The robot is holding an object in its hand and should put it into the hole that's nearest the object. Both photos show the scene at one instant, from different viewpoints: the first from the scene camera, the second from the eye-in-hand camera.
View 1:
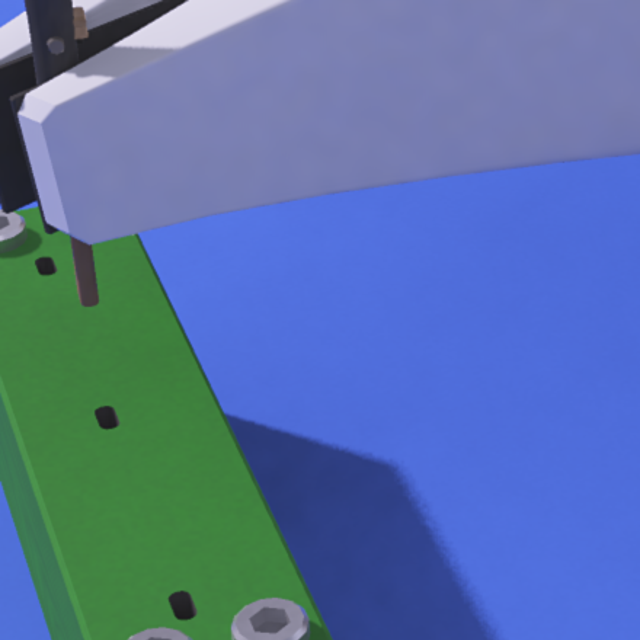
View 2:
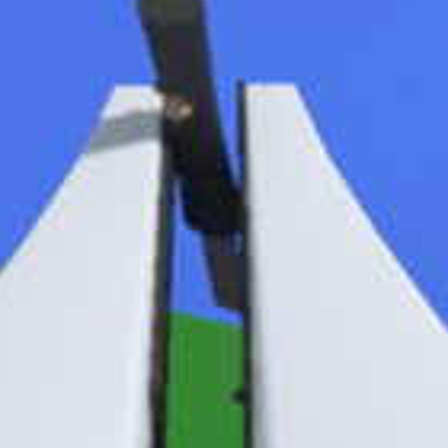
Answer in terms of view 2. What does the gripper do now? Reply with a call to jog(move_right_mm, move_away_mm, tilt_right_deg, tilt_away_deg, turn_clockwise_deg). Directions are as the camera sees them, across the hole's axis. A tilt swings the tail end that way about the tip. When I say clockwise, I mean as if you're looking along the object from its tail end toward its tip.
jog(0.0, 0.0, 0, 1, -5)
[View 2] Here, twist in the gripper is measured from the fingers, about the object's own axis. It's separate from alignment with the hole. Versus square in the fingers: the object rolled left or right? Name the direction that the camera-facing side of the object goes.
left
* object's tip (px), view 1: [88, 296]
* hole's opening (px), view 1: [106, 417]
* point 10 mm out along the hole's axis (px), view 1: [93, 329]
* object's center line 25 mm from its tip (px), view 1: [54, 45]
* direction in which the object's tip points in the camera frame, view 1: [-0.04, 0.82, 0.57]
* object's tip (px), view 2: [231, 303]
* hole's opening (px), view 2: [250, 398]
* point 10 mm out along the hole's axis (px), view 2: [237, 330]
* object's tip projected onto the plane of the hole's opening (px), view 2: [250, 398]
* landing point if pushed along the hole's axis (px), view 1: [106, 417]
